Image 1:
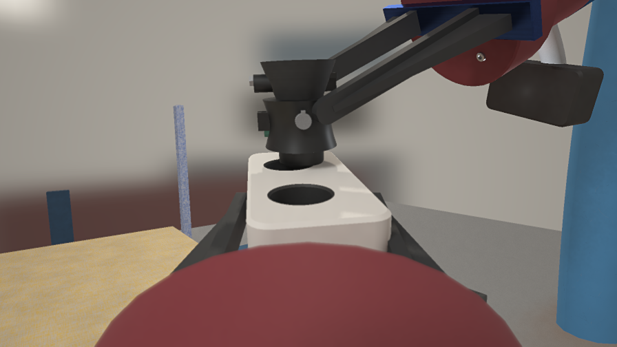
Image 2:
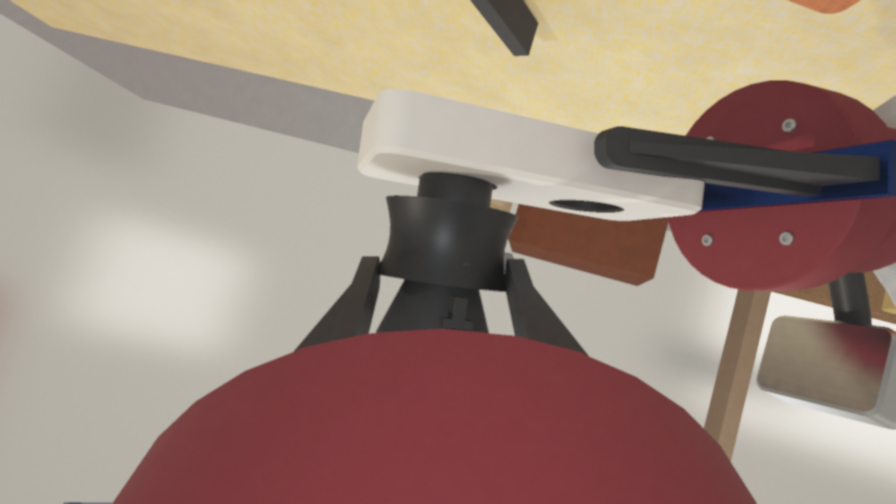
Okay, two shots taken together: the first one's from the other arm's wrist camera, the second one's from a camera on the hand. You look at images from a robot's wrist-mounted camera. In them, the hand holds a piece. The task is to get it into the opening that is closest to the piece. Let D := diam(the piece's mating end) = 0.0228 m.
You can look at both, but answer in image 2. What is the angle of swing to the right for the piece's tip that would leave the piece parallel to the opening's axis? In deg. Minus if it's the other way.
0

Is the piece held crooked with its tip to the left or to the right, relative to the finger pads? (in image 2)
right

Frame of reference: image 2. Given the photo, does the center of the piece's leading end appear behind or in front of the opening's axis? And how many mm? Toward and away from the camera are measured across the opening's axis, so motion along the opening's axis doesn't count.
7 mm in front

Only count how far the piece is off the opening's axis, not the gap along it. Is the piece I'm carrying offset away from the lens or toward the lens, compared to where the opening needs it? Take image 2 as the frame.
It's offset toward the lens.

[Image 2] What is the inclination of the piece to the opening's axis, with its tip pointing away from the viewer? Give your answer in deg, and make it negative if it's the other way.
-1

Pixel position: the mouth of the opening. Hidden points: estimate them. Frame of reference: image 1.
(288, 164)

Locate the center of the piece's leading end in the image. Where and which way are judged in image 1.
(301, 161)

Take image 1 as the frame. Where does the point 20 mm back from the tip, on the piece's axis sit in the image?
(300, 122)

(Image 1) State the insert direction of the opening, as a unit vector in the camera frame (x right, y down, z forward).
[0.02, 0.96, 0.27]

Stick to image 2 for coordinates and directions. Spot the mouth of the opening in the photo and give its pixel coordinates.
(457, 183)

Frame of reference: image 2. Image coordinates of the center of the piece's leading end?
(456, 179)

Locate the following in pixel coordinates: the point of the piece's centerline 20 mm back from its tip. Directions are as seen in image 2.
(447, 244)

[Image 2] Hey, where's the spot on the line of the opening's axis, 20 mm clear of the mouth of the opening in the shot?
(449, 245)

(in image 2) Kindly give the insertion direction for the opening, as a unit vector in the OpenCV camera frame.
[0.13, -0.99, 0.04]

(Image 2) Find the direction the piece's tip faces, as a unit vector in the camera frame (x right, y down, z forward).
[0.14, -0.99, 0.02]

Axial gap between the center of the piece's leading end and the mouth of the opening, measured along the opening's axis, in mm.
0 mm

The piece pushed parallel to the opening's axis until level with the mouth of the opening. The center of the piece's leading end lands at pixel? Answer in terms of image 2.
(456, 178)

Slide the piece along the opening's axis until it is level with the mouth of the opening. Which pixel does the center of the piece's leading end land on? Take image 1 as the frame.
(301, 162)
